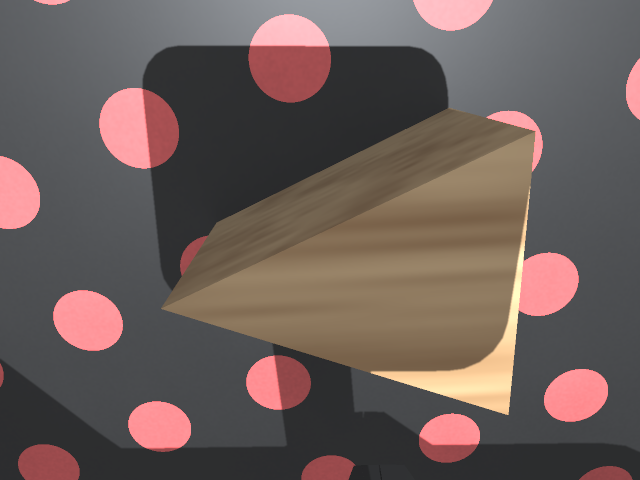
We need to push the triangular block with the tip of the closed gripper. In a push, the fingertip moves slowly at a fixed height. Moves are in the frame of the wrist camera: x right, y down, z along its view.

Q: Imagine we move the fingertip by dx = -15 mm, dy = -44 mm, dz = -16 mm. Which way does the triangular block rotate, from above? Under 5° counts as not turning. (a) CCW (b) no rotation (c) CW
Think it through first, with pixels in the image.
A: The push goes from (378, 475) to (283, 200).
In the image, it goes mostly up.
The center of mass is at (381, 245). Projected to the push's height, it's at (384, 254).
The push's line passes left of the center of mass.
Pushing up, left of the center of mass, turns it clockwise.
Answer: c

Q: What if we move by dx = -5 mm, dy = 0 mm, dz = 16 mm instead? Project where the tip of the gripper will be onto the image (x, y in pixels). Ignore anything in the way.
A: (344, 435)

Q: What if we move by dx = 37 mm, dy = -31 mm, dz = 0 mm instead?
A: (600, 287)

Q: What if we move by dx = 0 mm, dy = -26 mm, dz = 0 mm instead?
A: (378, 318)
